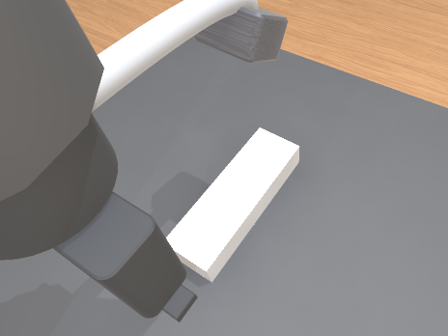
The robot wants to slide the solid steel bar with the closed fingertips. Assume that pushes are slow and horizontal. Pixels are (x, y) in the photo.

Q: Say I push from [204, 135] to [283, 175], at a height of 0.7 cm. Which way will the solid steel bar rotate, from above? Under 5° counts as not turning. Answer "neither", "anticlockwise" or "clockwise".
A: clockwise
